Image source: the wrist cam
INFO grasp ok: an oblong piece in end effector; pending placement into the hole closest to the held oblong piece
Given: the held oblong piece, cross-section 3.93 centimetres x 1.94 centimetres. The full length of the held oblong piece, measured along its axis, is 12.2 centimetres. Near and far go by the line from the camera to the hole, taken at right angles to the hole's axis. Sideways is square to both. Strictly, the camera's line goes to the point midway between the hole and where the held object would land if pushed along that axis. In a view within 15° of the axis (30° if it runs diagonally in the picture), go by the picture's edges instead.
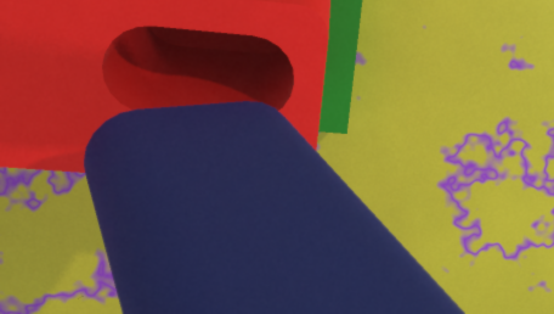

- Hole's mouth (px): (199, 74)
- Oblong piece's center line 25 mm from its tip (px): (217, 195)
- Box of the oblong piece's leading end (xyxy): [91, 105, 284, 198]
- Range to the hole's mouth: 23.0 cm
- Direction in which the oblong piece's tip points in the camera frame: [-0.45, -0.20, 0.87]
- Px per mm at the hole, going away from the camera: 4.4
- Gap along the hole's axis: 23.6 mm
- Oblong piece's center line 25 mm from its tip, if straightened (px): (171, 211)
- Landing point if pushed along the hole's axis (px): (207, 106)
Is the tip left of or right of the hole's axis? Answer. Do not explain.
Right
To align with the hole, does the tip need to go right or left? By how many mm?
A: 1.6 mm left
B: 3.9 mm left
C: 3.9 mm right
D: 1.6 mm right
B
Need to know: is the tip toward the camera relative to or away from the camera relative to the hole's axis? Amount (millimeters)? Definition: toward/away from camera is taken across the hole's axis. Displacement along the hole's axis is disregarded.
Away, 6.3 mm
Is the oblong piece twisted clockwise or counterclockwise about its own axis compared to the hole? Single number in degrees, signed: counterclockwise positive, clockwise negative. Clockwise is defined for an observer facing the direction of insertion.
4
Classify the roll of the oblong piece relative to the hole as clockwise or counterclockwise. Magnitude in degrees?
Counterclockwise, 4 degrees
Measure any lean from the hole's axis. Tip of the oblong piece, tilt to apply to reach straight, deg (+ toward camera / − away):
11°
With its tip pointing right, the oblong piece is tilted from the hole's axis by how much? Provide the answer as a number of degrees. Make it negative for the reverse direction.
-15
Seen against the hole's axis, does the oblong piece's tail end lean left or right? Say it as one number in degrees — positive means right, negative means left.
15
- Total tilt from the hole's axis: 19 degrees
